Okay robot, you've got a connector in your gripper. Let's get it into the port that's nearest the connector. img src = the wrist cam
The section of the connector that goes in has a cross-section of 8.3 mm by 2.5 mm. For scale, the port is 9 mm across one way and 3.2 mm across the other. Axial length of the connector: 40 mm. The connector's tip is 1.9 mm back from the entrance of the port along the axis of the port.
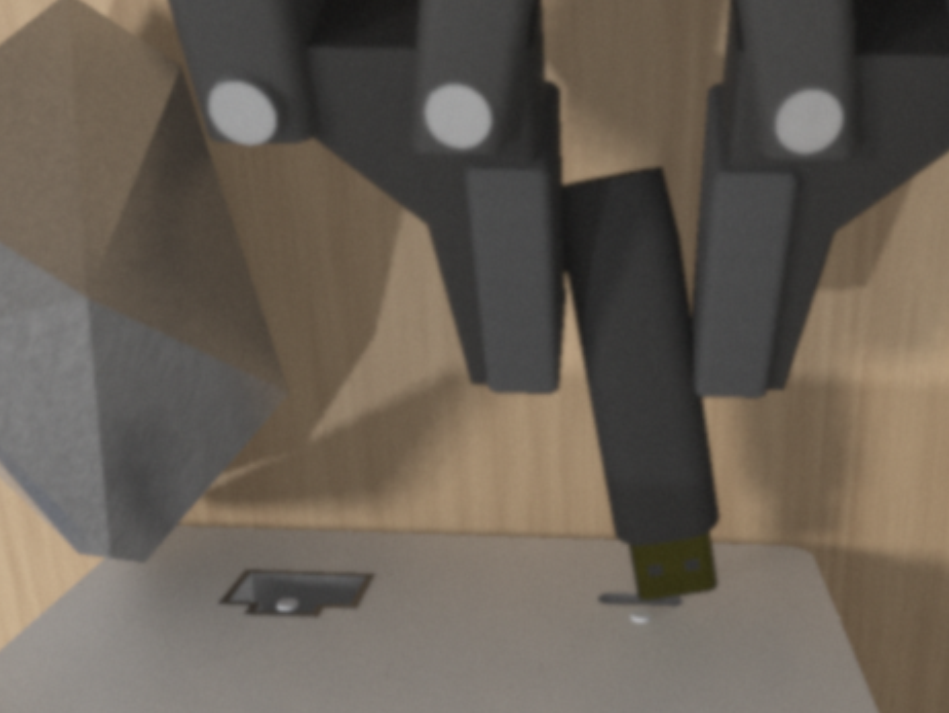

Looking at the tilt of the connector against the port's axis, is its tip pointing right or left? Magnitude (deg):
Right, 11.6 degrees
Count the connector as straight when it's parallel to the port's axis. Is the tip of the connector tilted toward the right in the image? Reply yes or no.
yes
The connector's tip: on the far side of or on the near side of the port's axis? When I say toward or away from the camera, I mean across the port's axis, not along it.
Near side
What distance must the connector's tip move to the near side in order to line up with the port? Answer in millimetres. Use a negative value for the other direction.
-2.0
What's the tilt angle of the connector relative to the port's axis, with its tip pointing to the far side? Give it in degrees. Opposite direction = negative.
0.9
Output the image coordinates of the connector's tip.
(678, 592)
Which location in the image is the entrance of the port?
(640, 599)
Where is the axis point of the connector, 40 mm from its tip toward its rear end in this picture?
(610, 178)
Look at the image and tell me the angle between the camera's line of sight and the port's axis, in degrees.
65.7 degrees
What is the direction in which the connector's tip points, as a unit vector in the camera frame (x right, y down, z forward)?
[0.17, 0.90, 0.40]
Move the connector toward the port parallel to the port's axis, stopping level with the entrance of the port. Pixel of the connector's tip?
(677, 609)
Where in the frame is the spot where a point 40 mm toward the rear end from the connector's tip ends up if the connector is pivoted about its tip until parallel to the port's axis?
(703, 171)
